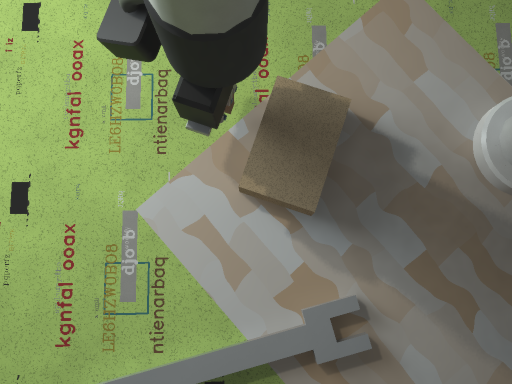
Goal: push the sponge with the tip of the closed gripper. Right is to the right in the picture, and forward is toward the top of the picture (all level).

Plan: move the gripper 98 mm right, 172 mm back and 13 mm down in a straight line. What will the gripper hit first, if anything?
The sponge
